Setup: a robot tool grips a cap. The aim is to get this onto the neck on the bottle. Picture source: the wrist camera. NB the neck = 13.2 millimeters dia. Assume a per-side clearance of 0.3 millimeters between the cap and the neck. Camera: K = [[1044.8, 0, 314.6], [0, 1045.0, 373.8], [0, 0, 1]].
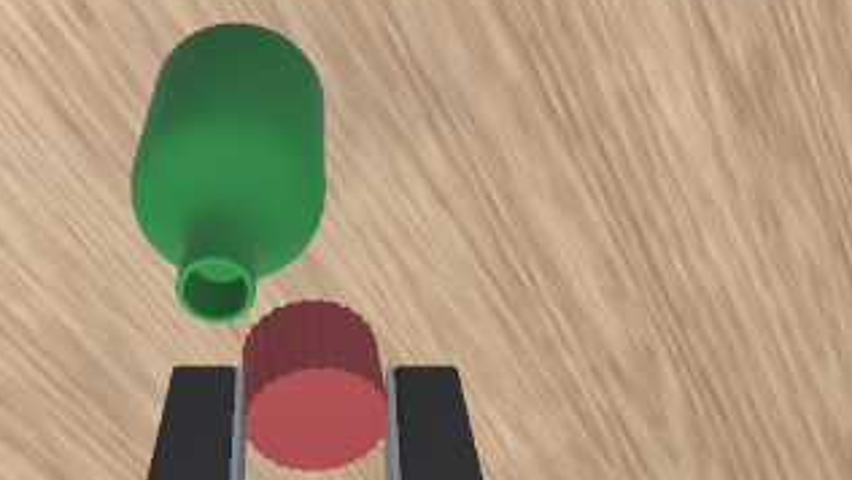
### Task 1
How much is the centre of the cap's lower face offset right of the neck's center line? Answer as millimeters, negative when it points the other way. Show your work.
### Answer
Leading end at (309, 353), neck at (215, 291)
Gap along the axis ≈ 31.6 mm
Pushed straight on, it lands at (310, 227)
Its miss has a component of 90.0 px right
Scale that way ≈ 6.24 px/mm
Offset = 90.0 / 6.24 = 14.4 mm
Final answer: 14.4

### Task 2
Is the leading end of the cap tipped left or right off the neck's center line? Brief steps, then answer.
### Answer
Leading end at (309, 353)
10 mm back along its center line: (315, 404)
If it were straight, that would be at (309, 402)
The difference has a component of 6.1 px right
At about 7.91 px/mm, that's 6.1 / 7.91 = 0.8 mm
Its rear end leans asin(0.8 / 10) = 5° that way, so its leading end points left
Final answer: Left

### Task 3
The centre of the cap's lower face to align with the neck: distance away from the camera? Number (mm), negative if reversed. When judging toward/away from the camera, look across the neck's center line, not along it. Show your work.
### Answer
Leading end at (309, 353), neck at (215, 291)
Gap along the axis ≈ 31.6 mm
Pushed straight on, it lands at (310, 227)
Its miss has a component of 71.0 px towards the camera
Scale that way ≈ 5.23 px/mm
Offset = 71.0 / 5.23 = 13.6 mm
Final answer: 13.6
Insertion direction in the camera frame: [0.00, -0.64, 0.77]
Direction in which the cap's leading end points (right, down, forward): [-0.07, -0.67, 0.74]
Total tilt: 5 degrees
